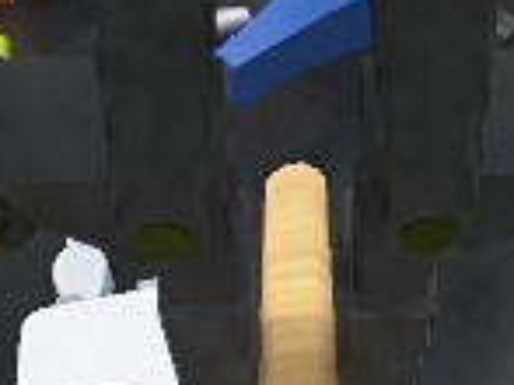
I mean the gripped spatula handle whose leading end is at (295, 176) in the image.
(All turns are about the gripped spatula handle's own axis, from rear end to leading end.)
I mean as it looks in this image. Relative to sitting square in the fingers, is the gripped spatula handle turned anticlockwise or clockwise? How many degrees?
8° anticlockwise

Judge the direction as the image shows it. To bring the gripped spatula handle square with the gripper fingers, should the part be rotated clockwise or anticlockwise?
clockwise
